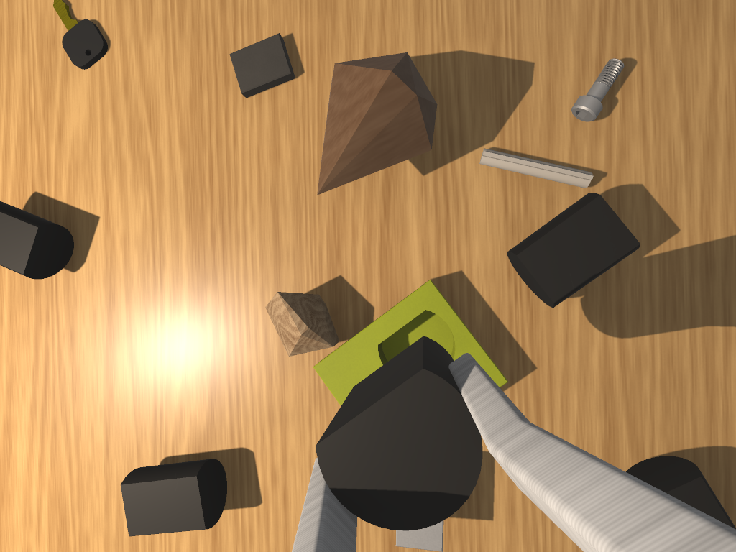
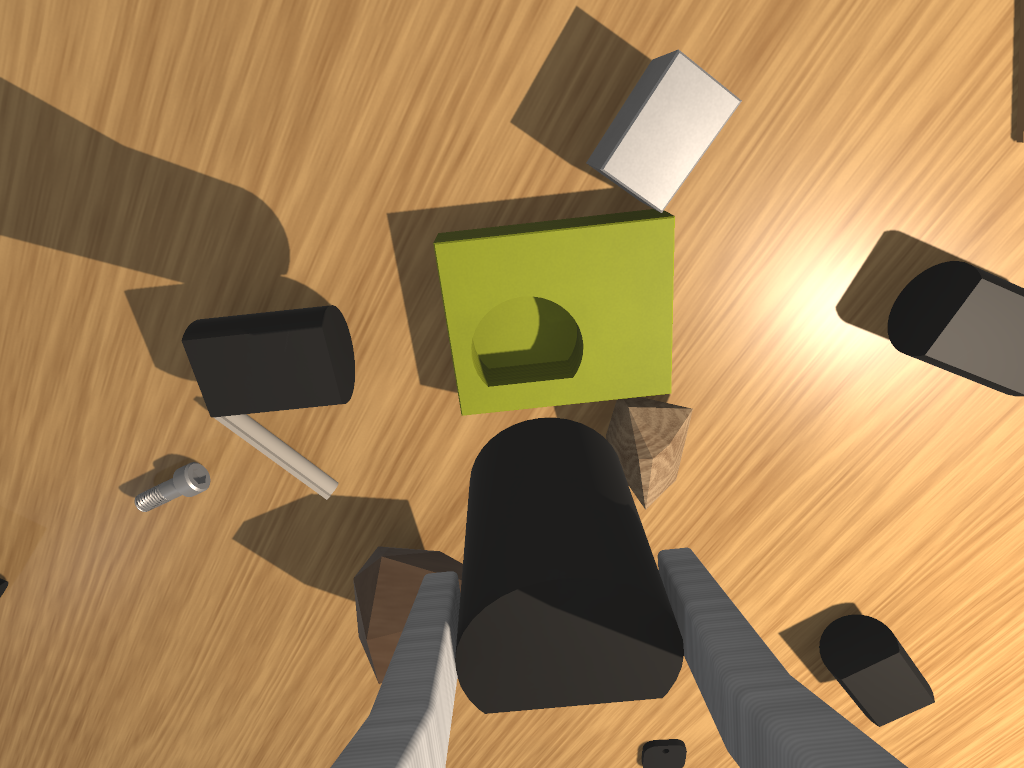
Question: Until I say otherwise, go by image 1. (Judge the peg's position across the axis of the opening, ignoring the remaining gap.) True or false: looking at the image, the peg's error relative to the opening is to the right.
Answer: False

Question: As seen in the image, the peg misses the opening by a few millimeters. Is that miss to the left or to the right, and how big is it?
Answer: To the left, 0.9 mm

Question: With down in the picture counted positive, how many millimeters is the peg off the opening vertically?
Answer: -1.1 mm

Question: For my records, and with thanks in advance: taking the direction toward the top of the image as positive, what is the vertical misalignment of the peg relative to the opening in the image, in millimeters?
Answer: +1.1 mm
